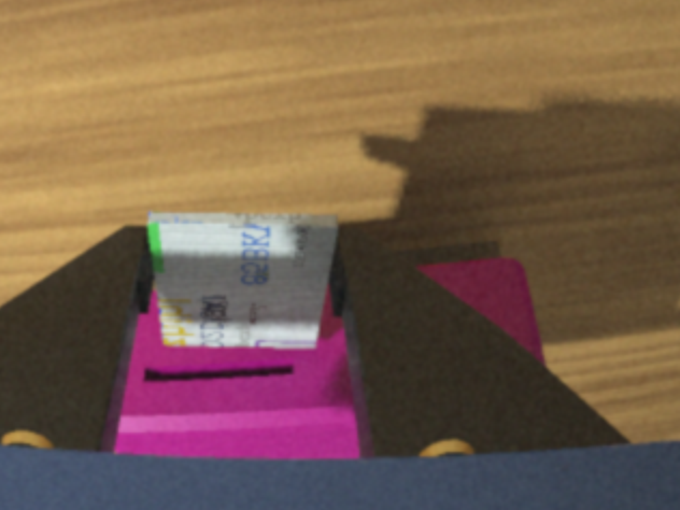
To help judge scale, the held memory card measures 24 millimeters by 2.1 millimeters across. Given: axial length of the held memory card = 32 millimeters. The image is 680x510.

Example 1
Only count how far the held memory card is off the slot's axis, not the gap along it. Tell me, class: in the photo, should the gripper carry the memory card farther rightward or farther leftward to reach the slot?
It should carry it farther leftward.
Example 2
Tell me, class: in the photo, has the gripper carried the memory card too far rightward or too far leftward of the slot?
It has carried it too far rightward.
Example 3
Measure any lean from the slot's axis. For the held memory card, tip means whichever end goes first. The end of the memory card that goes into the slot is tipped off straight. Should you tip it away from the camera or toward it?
toward
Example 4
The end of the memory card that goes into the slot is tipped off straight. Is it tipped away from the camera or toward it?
away
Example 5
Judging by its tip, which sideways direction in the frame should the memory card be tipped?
Right
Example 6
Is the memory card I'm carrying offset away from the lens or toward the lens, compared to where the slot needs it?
It's offset away from the lens.
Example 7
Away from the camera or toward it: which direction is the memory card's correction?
Toward the camera.
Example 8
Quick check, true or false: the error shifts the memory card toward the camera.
False
